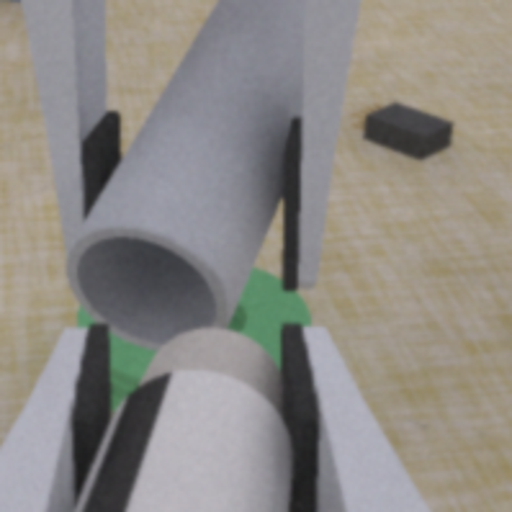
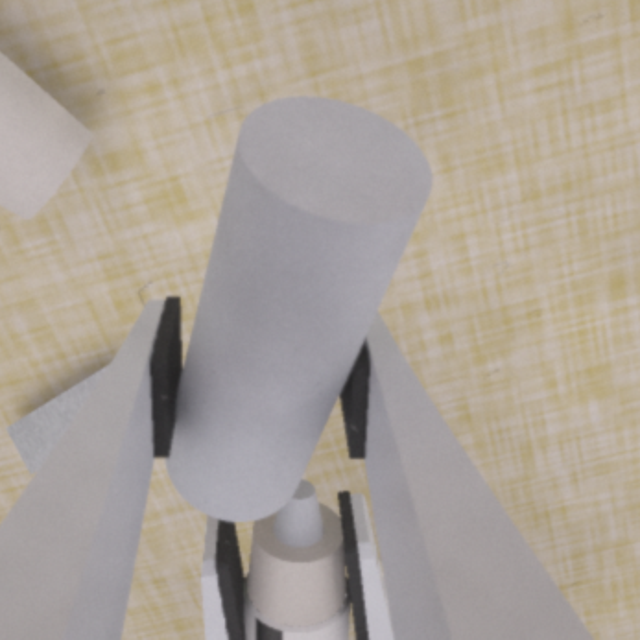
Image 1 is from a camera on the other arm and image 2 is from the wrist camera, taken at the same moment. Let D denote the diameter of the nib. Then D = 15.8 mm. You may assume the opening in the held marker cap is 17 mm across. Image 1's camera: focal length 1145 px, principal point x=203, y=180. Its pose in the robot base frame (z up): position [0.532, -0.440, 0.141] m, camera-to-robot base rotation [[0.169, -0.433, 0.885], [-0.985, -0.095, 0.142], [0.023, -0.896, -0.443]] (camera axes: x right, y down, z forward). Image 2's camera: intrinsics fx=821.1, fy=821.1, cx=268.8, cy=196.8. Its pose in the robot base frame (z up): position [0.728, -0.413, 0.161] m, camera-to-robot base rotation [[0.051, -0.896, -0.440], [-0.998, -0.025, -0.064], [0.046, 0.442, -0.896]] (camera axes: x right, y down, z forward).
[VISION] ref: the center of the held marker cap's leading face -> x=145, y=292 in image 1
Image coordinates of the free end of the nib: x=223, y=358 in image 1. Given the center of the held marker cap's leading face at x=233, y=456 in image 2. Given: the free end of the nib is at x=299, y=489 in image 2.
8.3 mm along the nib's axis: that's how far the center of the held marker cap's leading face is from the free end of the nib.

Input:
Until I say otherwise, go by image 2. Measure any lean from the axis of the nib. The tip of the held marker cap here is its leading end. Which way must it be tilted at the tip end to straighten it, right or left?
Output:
right

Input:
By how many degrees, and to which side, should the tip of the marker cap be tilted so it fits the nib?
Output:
11.8° to the right

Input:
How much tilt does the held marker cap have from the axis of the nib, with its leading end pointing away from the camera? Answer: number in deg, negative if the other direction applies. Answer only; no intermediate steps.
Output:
+21.8

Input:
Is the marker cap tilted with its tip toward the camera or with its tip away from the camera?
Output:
It's tilted 21.8° with its tip away from the camera.

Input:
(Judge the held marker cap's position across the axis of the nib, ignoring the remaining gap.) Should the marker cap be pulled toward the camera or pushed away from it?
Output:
pushed

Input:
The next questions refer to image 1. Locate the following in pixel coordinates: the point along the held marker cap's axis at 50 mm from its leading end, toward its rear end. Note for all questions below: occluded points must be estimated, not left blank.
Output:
x=267, y=53

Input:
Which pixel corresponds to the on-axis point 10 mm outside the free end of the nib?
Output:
x=233, y=318

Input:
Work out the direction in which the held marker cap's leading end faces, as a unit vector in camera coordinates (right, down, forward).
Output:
[-0.32, 0.62, -0.71]

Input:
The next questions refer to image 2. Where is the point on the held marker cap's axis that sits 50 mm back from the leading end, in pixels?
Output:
x=320, y=201

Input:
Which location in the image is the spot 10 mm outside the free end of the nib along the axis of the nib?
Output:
x=301, y=432

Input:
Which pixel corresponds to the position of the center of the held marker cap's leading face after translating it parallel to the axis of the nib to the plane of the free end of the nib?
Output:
x=233, y=503

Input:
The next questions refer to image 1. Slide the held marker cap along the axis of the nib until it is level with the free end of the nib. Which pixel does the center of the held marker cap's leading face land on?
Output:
x=131, y=324
